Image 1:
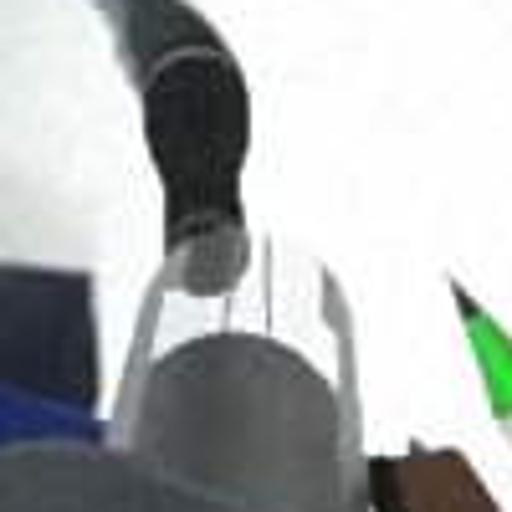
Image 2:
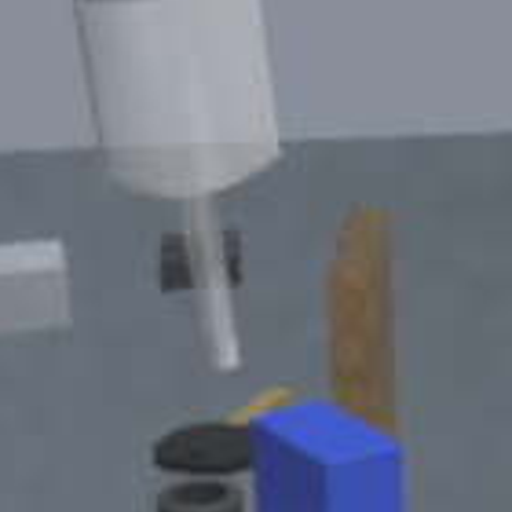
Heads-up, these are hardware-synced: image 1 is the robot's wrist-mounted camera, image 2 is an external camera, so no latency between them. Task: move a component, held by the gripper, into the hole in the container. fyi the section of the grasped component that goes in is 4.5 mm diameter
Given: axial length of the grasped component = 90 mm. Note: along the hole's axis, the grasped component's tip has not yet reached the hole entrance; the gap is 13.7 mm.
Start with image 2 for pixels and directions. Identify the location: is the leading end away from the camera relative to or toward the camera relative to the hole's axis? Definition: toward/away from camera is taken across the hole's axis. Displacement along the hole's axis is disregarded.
Away
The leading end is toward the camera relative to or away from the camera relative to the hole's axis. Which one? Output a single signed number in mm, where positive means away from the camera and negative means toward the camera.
6.0
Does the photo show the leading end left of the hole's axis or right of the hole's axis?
Right
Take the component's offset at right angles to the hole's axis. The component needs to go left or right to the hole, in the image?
Left
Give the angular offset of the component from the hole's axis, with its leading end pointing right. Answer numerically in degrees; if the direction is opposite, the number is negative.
4.7
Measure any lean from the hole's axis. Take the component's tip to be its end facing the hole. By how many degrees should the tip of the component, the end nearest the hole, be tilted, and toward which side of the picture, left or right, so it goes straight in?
4.7° to the left
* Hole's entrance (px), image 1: [206, 253]
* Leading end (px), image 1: [253, 243]
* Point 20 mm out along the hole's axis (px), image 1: [210, 322]
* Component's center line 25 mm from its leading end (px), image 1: [245, 343]
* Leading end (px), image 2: [223, 364]
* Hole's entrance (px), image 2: [199, 493]
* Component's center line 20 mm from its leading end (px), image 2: [197, 200]
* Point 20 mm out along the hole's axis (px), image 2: [185, 331]
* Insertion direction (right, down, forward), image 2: [0.07, 0.91, 0.40]
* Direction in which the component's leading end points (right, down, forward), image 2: [0.15, 0.89, 0.42]
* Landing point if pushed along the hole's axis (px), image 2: [232, 472]
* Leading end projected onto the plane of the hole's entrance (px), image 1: [247, 202]
